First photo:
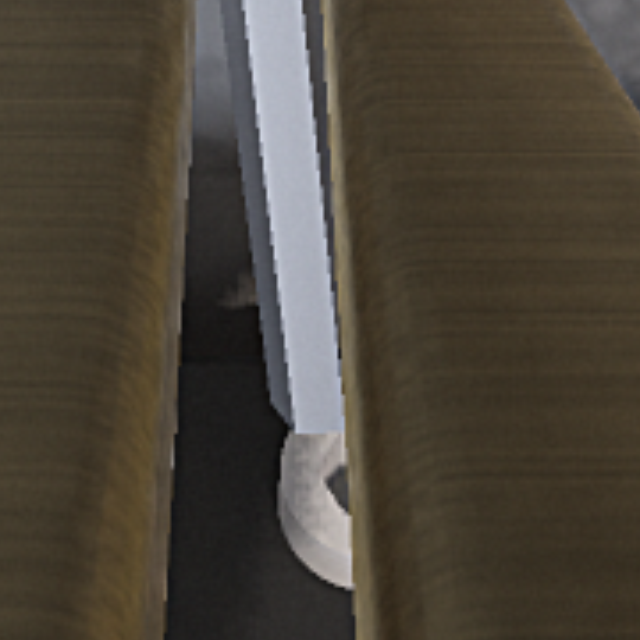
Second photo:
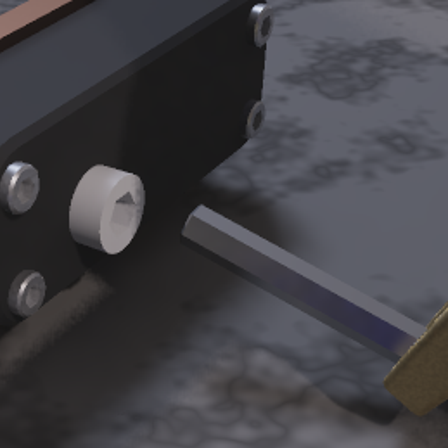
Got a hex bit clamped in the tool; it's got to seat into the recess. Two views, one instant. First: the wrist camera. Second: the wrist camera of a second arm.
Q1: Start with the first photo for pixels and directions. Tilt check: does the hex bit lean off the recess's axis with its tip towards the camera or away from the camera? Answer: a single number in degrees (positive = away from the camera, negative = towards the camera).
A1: -16.4

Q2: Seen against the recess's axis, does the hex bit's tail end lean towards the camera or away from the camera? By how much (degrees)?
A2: 16.4° away

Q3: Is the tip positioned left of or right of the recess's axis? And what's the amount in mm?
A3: 3 mm left

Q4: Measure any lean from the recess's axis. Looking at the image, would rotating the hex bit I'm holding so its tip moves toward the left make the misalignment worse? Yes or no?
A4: No
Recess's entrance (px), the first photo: [369, 470]
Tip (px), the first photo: [320, 404]
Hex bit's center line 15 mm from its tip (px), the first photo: [299, 209]
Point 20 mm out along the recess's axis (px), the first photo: [383, 311]
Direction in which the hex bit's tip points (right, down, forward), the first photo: [0.09, 0.84, 0.54]
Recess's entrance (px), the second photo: [122, 214]
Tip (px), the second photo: [189, 223]
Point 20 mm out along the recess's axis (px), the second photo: [256, 257]
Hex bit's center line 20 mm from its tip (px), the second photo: [323, 297]
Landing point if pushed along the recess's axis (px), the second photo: [135, 206]
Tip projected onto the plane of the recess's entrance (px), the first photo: [317, 466]

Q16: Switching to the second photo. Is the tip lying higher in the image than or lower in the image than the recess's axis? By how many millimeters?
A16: 2 mm higher
